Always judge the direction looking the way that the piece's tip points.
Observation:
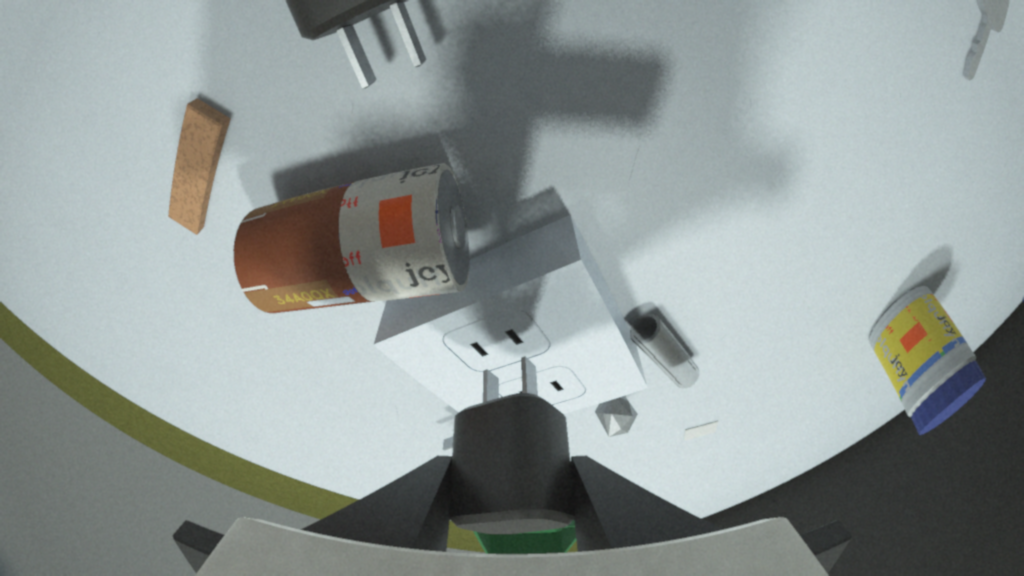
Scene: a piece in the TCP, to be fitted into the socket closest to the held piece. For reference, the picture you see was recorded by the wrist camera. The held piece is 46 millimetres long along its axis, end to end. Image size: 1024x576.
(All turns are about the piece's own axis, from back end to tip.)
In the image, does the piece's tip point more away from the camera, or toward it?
away
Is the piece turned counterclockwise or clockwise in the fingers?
counterclockwise
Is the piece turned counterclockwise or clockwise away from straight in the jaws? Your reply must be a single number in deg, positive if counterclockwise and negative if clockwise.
31
